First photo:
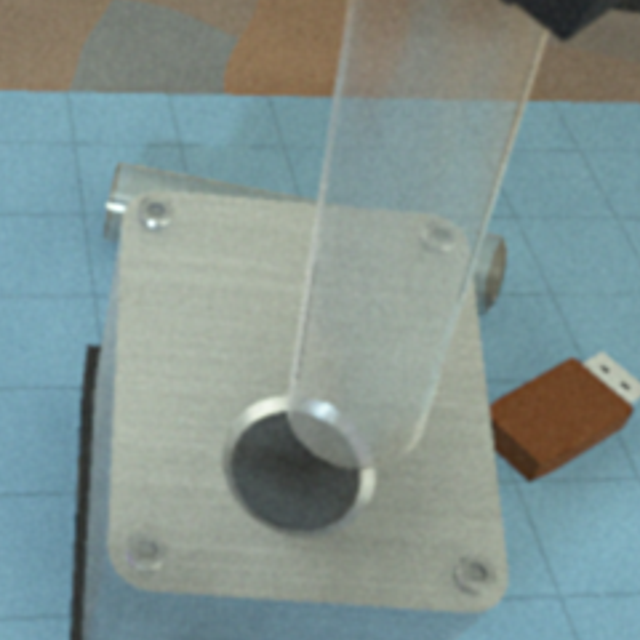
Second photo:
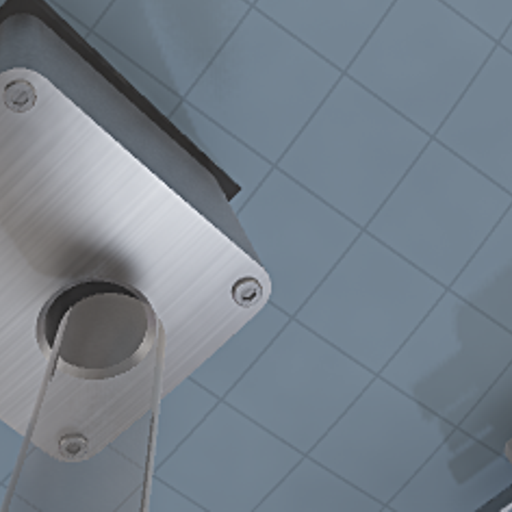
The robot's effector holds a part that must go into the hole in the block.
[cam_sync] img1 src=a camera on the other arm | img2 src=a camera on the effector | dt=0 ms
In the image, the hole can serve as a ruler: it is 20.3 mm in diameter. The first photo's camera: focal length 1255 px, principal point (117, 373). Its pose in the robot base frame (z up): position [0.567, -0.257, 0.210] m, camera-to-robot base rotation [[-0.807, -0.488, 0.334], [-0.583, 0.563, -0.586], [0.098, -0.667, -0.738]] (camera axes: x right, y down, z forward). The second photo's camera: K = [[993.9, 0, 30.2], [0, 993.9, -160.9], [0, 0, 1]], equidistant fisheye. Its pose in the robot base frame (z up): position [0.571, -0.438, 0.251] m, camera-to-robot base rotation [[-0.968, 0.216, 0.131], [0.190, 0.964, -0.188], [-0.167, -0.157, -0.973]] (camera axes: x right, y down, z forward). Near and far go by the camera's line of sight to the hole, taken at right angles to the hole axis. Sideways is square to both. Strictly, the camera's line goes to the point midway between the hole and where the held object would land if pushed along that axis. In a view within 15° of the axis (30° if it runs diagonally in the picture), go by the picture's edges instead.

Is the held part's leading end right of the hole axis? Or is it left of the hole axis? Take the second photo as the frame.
right
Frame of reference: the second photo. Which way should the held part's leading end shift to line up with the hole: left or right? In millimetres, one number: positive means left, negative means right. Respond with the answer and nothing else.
3
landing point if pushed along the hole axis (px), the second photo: (106, 305)
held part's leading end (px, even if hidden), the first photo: (354, 414)
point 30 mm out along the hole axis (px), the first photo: (348, 370)
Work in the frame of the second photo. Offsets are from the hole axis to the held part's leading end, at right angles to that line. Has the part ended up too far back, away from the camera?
No
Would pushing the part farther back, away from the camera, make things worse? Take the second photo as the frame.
No
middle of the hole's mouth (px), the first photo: (298, 464)
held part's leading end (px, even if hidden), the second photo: (112, 337)
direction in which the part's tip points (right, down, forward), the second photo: [0.17, -0.01, 0.99]
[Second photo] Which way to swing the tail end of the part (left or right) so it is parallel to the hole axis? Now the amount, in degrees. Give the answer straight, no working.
right, 10°
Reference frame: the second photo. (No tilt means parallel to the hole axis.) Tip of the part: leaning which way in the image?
Right
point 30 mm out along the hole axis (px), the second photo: (107, 410)
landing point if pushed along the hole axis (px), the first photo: (332, 453)
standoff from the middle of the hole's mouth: 13 mm
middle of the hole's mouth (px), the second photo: (96, 329)
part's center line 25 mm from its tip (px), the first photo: (379, 305)
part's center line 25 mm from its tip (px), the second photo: (97, 409)
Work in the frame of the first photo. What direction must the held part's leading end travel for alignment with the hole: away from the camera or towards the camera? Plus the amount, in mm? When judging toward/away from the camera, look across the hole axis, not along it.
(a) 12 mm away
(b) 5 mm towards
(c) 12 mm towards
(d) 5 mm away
b
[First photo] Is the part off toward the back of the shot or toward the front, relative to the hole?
Toward the back
